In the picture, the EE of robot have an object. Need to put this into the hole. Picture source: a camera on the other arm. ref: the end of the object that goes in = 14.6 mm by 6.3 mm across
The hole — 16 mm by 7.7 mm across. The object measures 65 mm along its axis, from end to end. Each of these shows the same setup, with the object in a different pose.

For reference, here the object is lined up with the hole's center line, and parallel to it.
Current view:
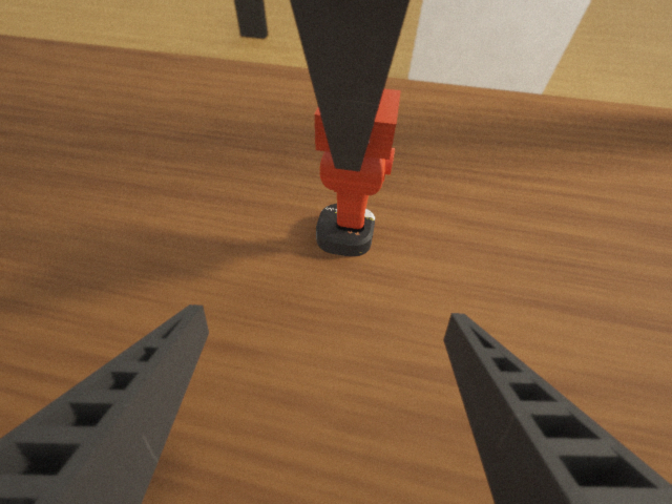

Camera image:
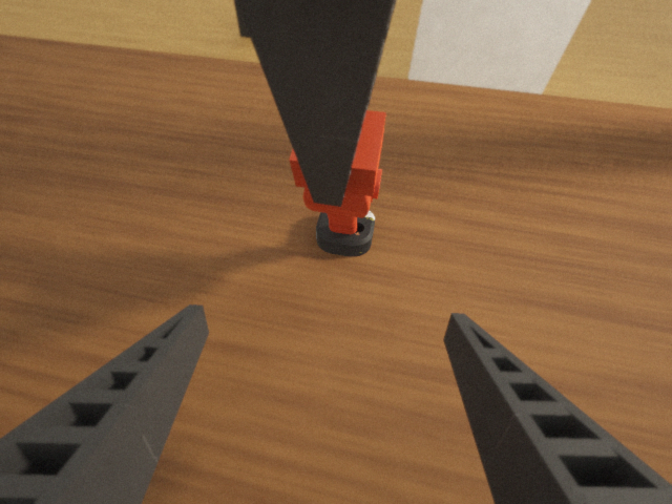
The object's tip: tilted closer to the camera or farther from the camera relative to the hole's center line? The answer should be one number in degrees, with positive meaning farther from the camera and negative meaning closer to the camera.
+14.3

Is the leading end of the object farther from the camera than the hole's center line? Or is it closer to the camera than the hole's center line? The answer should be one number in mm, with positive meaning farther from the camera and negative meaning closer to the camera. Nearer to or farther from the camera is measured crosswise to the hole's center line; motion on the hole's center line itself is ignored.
-3.4

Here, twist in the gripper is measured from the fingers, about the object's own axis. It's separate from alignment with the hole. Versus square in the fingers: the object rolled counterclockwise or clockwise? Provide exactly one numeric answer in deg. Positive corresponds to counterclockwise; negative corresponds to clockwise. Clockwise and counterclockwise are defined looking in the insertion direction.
-0.1
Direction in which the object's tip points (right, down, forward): [0.04, 0.42, 0.91]

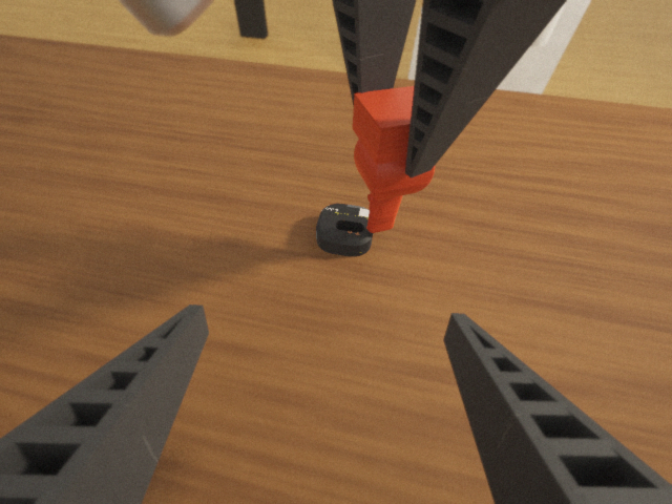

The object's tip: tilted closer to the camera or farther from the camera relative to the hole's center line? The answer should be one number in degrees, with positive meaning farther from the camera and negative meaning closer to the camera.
0.0

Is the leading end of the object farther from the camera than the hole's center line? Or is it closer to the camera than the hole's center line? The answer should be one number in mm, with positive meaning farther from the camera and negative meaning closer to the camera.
-0.9

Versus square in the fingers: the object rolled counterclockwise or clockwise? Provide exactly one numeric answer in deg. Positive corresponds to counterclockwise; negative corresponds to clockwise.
-12.9
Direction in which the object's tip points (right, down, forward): [-0.02, 0.63, 0.78]

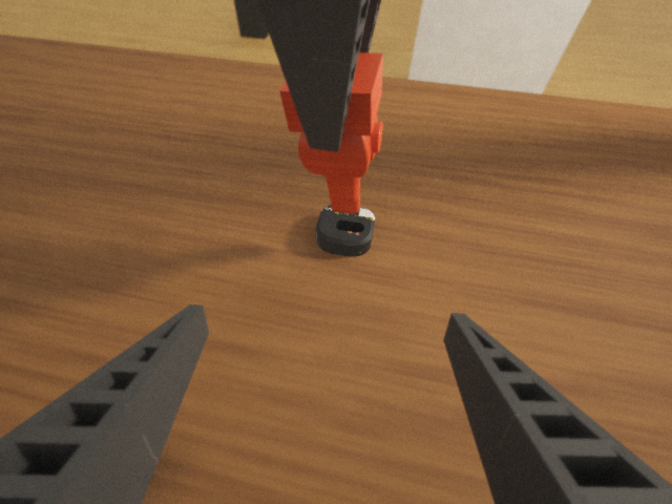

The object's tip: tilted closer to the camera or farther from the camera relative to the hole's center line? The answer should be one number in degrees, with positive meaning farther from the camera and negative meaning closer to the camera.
+4.2

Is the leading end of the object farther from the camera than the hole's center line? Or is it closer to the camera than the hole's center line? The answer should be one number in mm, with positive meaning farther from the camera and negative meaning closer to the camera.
-2.8

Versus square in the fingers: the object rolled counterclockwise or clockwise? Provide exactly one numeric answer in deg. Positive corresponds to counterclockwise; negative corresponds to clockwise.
-0.2
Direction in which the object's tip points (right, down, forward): [0.09, 0.57, 0.81]
